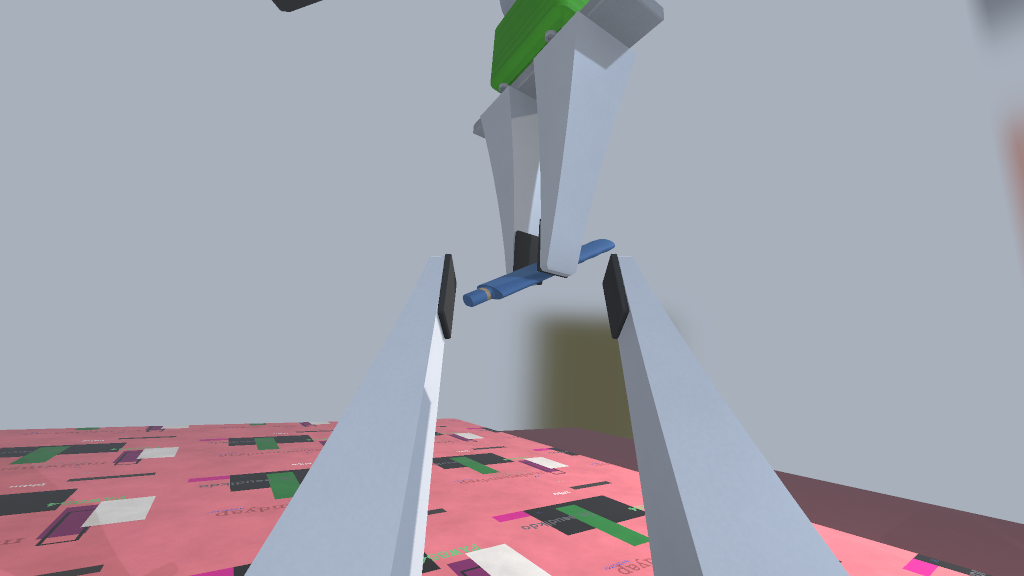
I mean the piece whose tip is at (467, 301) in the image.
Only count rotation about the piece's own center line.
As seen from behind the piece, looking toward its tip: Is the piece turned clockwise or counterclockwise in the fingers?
Counterclockwise
